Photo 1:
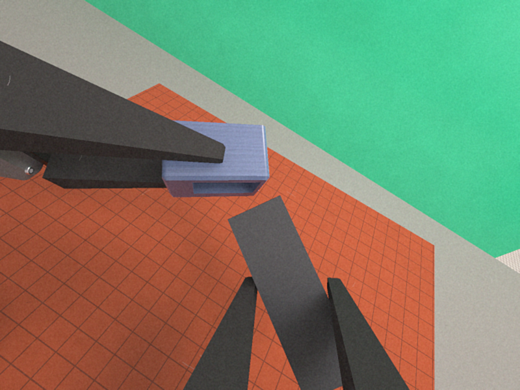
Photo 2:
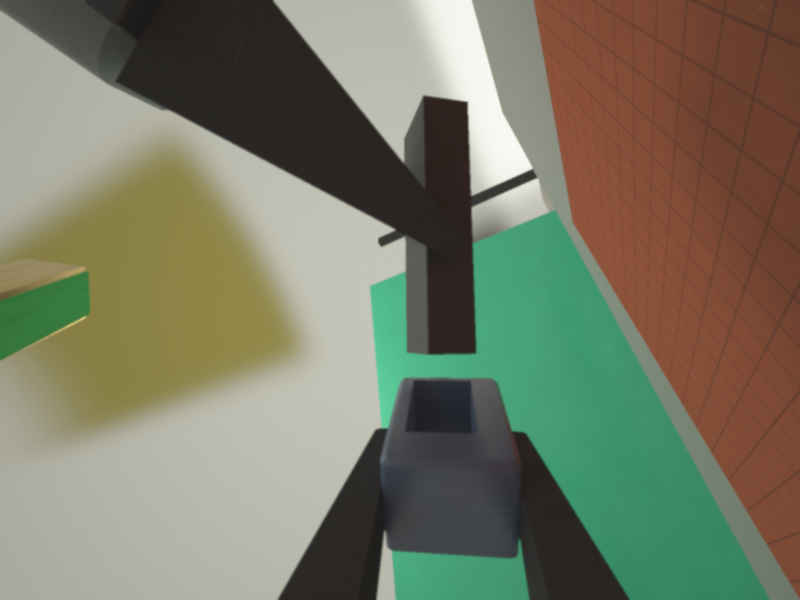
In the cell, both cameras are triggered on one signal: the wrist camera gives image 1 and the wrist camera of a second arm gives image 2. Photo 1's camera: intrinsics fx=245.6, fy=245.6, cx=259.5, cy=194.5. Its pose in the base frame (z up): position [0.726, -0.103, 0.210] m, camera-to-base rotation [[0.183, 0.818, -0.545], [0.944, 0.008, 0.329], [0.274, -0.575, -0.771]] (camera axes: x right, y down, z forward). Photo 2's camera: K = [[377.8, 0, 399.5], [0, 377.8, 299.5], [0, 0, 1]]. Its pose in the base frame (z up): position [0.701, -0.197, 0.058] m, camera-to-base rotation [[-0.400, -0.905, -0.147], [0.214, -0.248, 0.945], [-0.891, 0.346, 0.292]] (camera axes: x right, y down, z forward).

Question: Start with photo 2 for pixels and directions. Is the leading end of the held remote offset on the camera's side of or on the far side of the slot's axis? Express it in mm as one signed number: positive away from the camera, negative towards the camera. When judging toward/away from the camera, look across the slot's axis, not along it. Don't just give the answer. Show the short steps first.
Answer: Photo 2: leading end at [438, 353], slot at [441, 403]
Photo 1: leading end at [255, 208], slot at [225, 188]
Let g be the gap along the axis, d the offset away from photo 2's camera, and s the offset to the right in photo 2
s ≈ -0.7 mm
In photo 2 it looks 18.8 mm out along the axis: 0.87 g + 0.49 d = 18.8
In photo 1 it looks 16.5 mm across the axis (right is positive): 1.0 d - 0.08 s = 16.5
Solving: g = 12.3 mm, d = 16.4 mm
Answer: 16.4

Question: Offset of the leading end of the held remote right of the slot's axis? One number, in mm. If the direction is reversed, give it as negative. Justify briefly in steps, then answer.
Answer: Leading end at [438, 353], slot at [441, 403]
Gap along the axis ≈ 12.3 mm
Pushed straight in, it lands at [439, 382]
Its miss has a component of 1.8 px left
Scale that way ≈ 2.65 px/mm
Offset = 1.8 / 2.65 = 0.7 mm
Answer: -0.7

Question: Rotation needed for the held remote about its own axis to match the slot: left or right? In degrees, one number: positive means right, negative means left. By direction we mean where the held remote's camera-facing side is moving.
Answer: -20

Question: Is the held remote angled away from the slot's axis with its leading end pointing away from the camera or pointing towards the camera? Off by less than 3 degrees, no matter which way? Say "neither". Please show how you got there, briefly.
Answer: If it were straight, the held remote would be seen about 68° from end-on
It's seen about 88° from end-on
Its back end leans 88 - 68 = 20° away from the camera, so its leading end points towards the camera
Answer: Towards

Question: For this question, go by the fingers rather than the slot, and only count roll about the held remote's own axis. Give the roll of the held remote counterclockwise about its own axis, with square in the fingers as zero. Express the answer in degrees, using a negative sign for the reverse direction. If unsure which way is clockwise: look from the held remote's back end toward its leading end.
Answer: -2
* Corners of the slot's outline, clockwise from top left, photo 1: [192, 182], [260, 182], [252, 192], [193, 193]
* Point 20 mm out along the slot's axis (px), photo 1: [227, 222]
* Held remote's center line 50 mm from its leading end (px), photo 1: [292, 291]
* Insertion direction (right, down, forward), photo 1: [-0.07, -0.97, 0.23]
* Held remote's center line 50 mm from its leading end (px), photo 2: [435, 229]
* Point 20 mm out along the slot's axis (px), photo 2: [440, 351]
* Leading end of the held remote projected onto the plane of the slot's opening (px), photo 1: [254, 187]

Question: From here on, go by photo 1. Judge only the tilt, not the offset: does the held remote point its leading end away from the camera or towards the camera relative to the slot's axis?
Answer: Towards

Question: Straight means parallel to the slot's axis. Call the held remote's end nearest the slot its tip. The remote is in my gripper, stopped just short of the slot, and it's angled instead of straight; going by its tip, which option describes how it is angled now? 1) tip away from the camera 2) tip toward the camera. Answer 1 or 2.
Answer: 2
